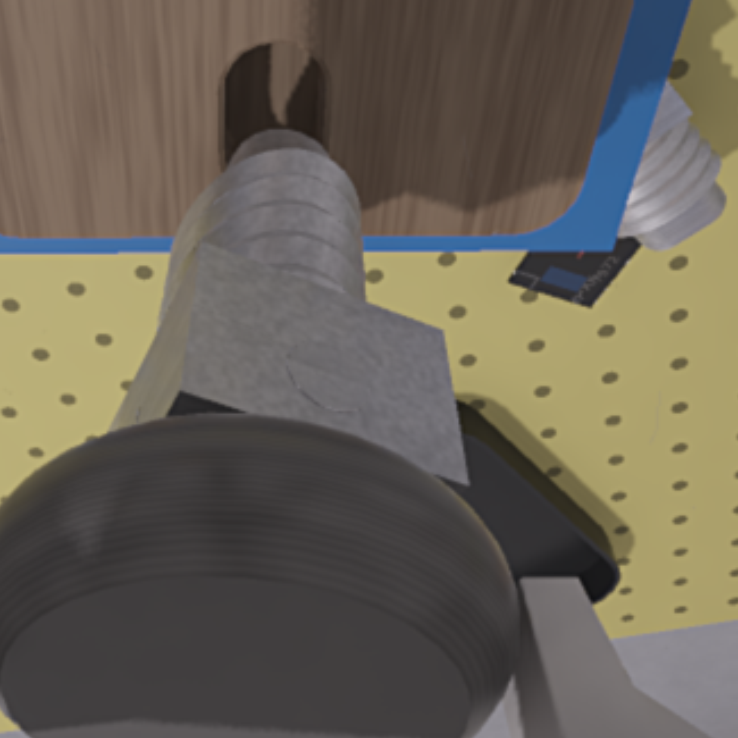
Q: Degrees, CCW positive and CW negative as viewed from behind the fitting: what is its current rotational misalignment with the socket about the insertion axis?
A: -23°
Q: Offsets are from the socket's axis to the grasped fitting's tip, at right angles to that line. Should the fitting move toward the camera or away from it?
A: toward
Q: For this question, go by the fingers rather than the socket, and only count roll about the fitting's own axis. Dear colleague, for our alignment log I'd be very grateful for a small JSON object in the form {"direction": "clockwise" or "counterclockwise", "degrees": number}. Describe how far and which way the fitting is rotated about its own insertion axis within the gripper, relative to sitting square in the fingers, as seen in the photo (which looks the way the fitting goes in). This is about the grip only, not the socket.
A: {"direction": "clockwise", "degrees": 23}
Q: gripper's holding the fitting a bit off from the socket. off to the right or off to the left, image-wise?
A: to the left
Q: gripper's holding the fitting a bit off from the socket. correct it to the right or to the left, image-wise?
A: to the right
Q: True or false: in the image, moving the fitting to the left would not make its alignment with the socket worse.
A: False
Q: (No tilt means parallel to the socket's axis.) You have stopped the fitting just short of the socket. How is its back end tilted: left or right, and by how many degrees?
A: Left, 4°
